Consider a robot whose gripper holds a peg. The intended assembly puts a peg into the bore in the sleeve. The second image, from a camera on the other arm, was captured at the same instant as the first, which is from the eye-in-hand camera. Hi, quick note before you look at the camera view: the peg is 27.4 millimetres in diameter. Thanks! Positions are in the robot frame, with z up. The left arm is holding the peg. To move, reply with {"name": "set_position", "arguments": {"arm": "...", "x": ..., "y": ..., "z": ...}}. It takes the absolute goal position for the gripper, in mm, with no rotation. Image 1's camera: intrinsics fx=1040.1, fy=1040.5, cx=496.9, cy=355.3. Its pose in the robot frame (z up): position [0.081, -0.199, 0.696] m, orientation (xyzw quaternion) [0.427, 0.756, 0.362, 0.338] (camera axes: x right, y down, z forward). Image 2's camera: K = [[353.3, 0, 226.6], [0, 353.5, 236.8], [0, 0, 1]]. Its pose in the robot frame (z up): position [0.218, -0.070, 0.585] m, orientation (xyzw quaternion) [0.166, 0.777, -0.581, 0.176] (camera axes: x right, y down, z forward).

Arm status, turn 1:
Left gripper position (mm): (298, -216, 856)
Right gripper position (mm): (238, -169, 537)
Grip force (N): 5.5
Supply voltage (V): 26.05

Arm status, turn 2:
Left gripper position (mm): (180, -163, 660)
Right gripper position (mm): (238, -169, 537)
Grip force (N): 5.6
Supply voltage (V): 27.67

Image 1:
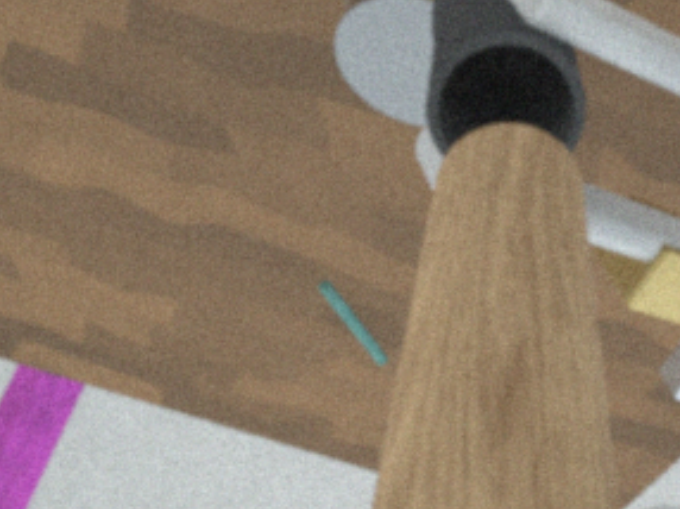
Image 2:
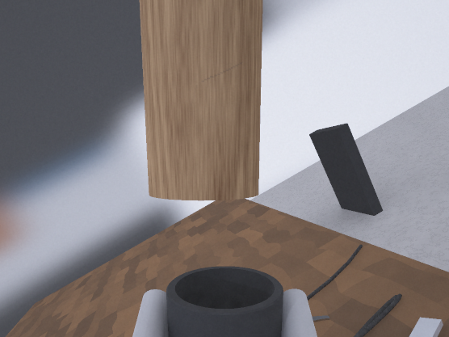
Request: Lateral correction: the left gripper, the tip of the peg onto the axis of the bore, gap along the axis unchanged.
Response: {"name": "set_position", "arguments": {"arm": "left", "x": 175, "y": -166, "z": 658}}
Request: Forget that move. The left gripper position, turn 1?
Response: (298, -216, 856)
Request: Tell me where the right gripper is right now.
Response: (238, -169, 537)
